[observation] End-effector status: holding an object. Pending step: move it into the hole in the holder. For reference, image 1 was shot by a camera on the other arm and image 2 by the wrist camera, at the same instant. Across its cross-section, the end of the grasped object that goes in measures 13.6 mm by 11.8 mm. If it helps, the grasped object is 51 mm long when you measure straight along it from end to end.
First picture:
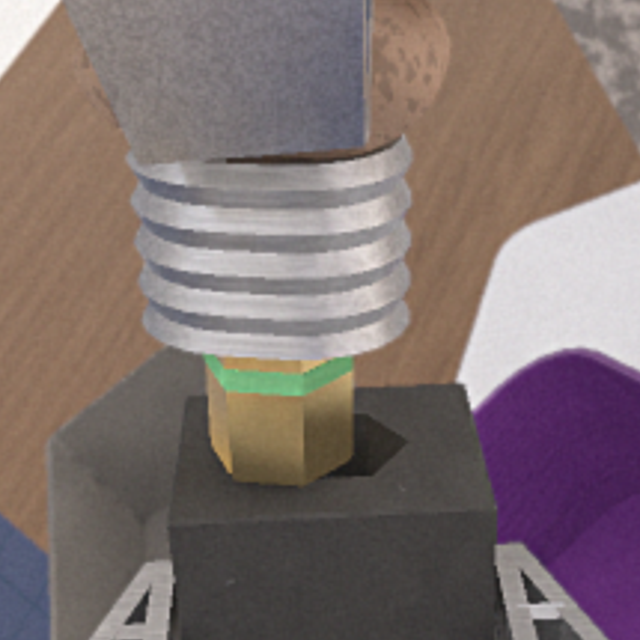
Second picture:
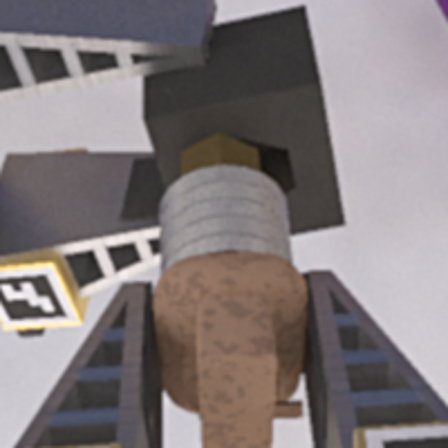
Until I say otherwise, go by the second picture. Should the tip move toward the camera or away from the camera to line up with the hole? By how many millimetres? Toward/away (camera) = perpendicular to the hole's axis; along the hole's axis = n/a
away, 3.9 mm
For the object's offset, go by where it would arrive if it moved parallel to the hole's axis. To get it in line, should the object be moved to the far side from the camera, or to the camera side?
To the far side from the camera, 3.9 mm.
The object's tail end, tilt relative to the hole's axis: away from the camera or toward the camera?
away
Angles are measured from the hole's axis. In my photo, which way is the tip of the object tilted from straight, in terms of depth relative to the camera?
Toward the camera
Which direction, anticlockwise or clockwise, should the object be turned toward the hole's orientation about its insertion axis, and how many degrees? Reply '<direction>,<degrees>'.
anticlockwise,11.6
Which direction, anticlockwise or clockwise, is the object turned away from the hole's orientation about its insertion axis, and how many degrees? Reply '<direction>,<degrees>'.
clockwise,11.6
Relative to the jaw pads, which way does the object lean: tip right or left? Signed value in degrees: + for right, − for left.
0.0
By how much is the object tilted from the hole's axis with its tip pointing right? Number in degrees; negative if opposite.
0.8
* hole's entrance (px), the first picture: (328, 445)
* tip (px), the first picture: (281, 455)
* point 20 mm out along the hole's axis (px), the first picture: (318, 243)
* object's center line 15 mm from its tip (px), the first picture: (275, 303)
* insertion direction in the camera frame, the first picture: [0.03, 0.82, 0.57]
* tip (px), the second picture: (219, 165)
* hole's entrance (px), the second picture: (250, 177)
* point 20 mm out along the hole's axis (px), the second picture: (260, 263)
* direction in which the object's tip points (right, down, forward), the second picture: [-0.06, -0.77, 0.63]
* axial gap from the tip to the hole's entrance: 1.3 mm
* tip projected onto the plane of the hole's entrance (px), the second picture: (219, 160)
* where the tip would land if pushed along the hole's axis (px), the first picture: (282, 467)
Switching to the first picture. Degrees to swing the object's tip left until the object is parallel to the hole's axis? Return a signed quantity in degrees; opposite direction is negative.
-1.7
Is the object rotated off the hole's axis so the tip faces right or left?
left
